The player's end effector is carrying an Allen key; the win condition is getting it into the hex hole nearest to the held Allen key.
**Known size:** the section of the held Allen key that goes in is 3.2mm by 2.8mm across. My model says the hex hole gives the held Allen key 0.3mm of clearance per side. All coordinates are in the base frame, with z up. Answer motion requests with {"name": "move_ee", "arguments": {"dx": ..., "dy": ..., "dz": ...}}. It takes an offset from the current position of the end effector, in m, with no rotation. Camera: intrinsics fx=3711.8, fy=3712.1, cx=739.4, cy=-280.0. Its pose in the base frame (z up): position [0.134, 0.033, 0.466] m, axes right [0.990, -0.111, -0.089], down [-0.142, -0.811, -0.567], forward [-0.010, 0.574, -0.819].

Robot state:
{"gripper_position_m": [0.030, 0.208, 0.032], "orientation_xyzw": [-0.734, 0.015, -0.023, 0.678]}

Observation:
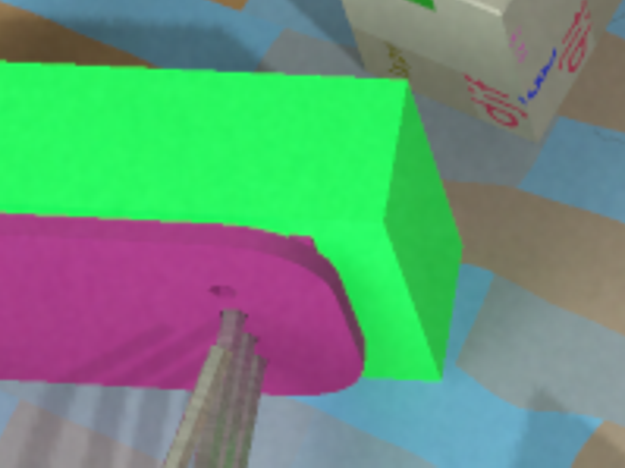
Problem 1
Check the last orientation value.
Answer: [-0.734, 0.015, -0.023, 0.678]
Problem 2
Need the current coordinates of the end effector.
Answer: [0.030, 0.208, 0.032]
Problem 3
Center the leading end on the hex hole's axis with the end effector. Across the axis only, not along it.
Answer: {"name": "move_ee", "arguments": {"dx": -0.002, "dy": 0.000, "dz": -0.001}}
